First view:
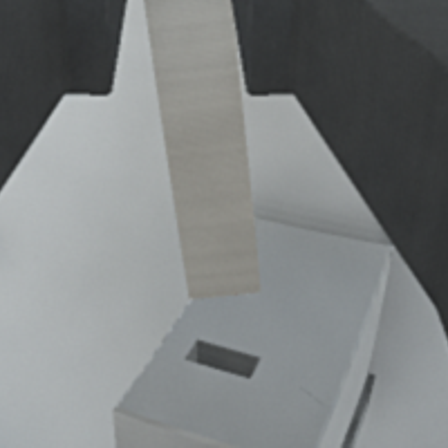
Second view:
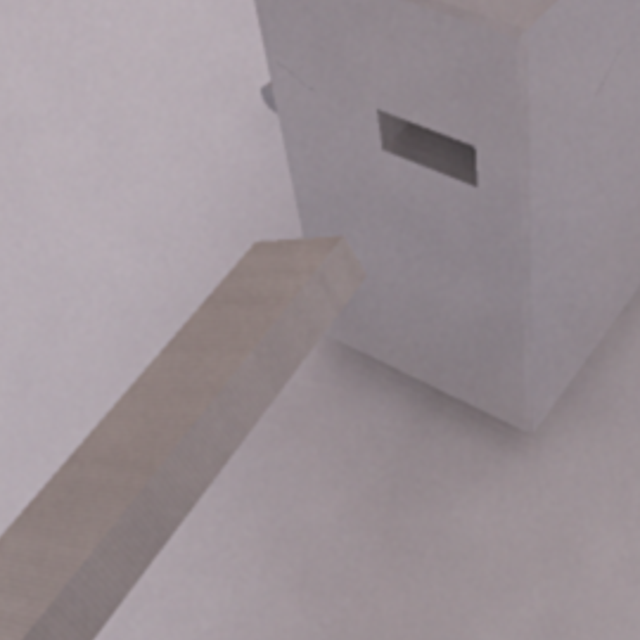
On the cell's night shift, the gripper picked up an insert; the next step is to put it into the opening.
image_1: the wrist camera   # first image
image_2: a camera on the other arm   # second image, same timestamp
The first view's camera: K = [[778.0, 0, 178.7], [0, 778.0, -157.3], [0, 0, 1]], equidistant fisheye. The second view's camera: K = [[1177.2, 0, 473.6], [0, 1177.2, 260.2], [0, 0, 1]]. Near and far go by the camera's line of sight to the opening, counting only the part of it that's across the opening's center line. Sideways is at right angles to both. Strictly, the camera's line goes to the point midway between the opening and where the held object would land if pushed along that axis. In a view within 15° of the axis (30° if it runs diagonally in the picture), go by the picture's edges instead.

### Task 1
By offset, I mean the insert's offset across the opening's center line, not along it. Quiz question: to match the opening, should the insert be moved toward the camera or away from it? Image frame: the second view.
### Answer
Away from it

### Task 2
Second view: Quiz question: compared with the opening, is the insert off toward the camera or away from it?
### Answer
Toward it

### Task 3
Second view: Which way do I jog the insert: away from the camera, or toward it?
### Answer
away

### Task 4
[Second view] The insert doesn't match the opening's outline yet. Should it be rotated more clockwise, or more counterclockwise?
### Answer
It should be rotated more clockwise.

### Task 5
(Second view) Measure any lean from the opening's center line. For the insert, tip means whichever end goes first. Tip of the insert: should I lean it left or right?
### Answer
Right.

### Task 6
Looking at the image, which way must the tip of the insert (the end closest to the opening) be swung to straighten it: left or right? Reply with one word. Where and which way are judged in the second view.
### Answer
right

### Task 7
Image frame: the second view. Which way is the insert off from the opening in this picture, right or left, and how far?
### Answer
Left, 0.7 mm

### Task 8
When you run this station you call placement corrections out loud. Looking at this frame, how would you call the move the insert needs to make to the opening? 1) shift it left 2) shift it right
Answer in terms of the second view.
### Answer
2

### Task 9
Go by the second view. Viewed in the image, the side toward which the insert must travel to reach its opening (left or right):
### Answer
Right

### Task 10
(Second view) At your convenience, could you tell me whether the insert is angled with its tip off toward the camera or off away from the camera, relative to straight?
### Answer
Away
